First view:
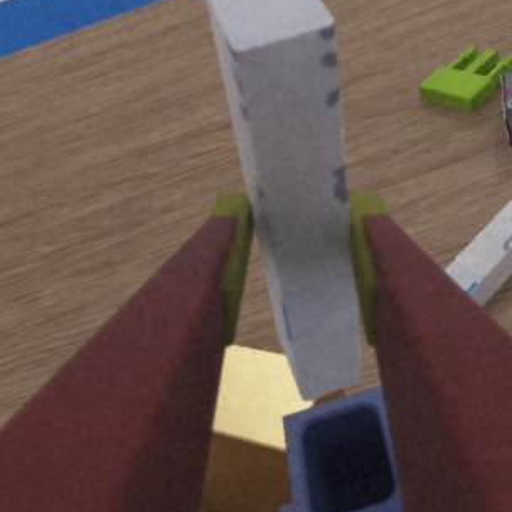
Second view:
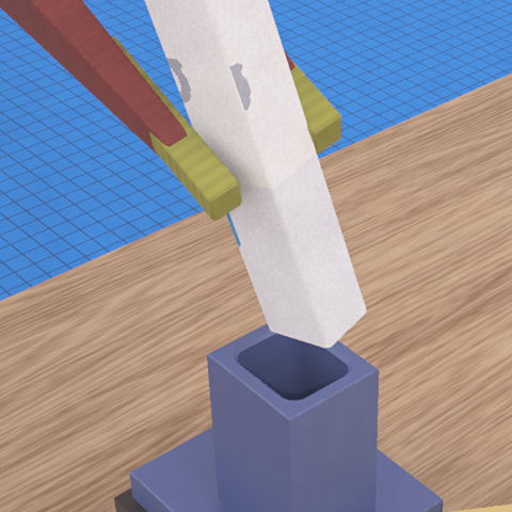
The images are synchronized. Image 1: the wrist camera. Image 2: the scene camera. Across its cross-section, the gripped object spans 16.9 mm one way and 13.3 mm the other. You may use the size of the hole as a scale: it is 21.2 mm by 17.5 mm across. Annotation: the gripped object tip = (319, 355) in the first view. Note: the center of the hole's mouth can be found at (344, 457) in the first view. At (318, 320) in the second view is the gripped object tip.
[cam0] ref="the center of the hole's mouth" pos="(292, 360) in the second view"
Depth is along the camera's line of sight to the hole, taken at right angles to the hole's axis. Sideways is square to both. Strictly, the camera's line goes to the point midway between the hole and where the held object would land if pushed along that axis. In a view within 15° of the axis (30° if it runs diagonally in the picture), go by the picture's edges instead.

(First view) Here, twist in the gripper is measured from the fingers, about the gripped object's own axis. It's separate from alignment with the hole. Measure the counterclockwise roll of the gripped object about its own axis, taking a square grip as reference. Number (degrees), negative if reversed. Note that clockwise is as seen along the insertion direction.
+19.2
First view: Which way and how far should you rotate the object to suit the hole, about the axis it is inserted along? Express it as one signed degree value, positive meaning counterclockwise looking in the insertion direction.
-10.2°
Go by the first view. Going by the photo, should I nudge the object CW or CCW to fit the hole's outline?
Nudge it 10.2° CW.
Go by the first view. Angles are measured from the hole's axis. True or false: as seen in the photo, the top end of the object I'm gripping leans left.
False
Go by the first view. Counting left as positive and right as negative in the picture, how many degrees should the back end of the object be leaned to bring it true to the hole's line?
8.1°
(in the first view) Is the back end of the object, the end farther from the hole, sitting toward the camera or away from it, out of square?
Toward the camera
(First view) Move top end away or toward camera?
away
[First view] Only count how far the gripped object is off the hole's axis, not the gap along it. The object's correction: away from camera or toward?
Toward the camera.
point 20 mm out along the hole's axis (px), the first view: (316, 400)
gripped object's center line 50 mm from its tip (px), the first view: (295, 196)
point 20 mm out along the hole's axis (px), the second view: (290, 287)
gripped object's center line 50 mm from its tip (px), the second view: (243, 107)
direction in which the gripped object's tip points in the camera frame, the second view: [0.22, 0.77, 0.60]
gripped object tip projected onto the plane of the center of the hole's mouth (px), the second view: (318, 389)
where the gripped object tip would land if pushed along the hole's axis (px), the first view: (343, 408)
